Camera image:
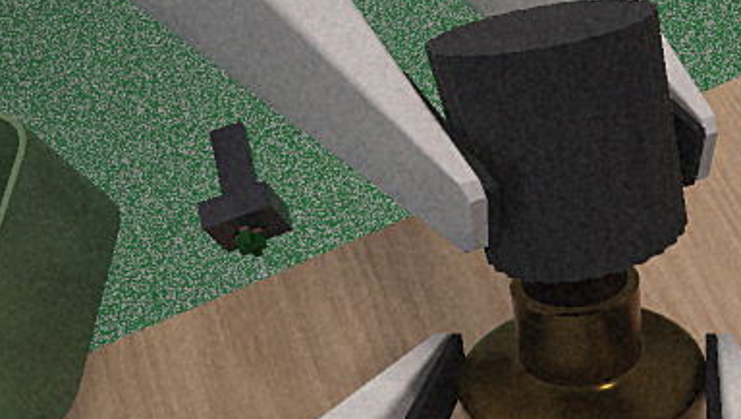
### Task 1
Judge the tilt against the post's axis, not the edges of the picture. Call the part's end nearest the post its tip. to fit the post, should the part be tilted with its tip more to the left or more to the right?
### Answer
left

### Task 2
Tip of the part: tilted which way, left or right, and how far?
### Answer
7° to the right

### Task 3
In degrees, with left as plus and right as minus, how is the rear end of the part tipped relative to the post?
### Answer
+7°

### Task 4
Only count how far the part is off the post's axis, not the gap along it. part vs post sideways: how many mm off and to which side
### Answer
2.3 mm, right

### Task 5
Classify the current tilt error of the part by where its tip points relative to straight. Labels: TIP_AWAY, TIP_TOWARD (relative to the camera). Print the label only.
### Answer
TIP_TOWARD

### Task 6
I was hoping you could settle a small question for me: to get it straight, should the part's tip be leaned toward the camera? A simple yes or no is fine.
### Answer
No

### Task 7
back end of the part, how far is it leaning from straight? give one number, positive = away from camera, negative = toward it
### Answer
+4°

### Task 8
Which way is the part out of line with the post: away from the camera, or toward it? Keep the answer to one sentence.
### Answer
It is out of line toward the camera.

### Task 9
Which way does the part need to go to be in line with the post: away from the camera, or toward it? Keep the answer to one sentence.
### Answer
It needs to go away from the camera.
